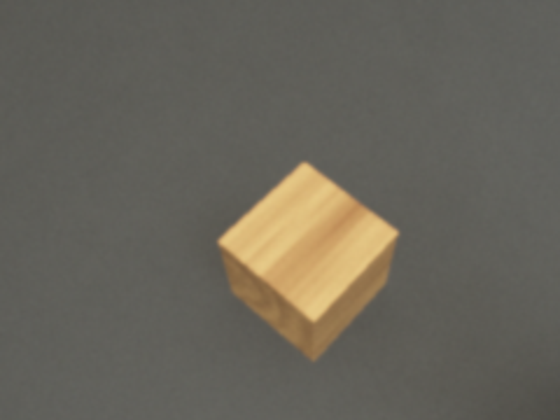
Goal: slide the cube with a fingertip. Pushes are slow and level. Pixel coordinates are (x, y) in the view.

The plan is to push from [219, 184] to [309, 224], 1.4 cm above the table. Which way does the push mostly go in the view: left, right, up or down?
right

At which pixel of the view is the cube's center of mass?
[309, 264]

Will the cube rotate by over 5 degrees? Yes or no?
Yes
